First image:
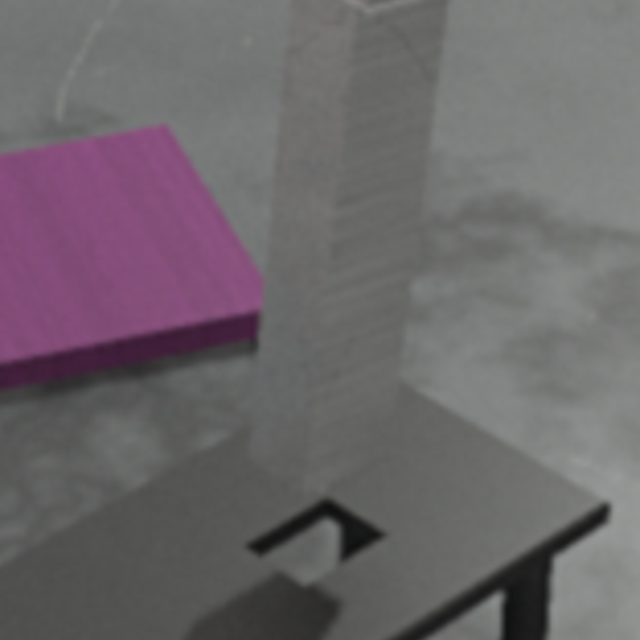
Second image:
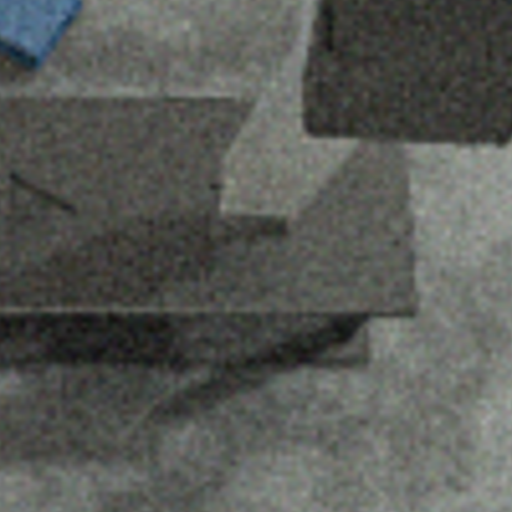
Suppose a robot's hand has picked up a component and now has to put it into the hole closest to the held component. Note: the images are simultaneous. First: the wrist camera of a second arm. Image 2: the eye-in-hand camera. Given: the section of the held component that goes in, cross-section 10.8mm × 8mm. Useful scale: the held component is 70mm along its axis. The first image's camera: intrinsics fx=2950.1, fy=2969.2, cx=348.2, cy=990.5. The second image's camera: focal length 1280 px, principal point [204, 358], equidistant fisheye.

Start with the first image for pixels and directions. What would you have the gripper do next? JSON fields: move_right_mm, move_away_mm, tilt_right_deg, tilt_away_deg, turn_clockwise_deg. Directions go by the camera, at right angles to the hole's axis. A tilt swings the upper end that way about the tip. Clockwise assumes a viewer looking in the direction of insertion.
{"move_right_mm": -0.1, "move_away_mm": 0.0, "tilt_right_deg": -6, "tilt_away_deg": -3, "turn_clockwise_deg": -3}
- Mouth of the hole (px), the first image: [316, 540]
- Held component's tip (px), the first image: [317, 463]
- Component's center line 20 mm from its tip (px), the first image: [339, 273]
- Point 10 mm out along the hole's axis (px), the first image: [315, 454]
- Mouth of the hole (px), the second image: [249, 210]
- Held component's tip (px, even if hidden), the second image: [257, 189]
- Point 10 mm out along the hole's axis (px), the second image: [257, 186]
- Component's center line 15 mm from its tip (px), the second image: [284, 152]
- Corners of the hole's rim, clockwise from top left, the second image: [211, 183], [285, 184], [287, 238], [212, 237]
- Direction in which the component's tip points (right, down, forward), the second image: [-0.20, 0.21, 0.96]
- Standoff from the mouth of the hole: 8.9 mm
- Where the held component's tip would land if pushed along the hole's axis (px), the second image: [249, 211]
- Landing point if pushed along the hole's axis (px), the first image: [317, 540]
